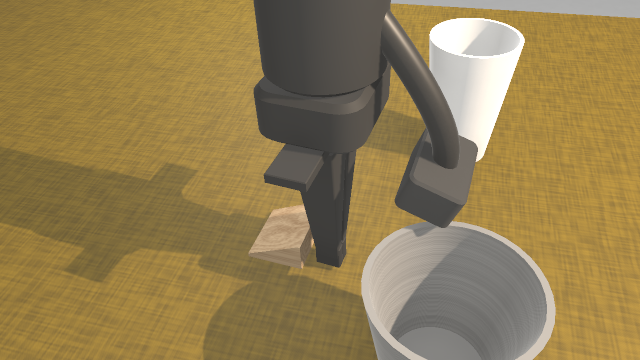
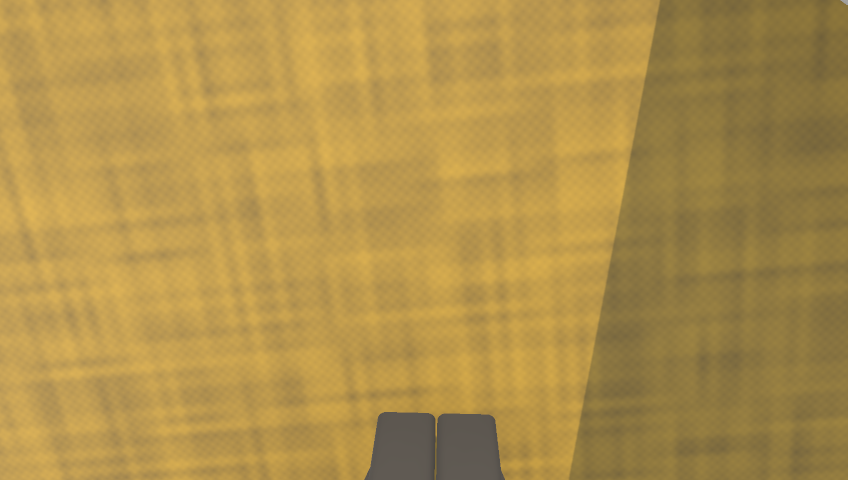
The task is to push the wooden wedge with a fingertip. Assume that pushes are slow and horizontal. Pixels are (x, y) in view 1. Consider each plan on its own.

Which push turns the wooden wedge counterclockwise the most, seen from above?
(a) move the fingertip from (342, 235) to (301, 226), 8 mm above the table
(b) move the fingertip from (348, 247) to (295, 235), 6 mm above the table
(a)
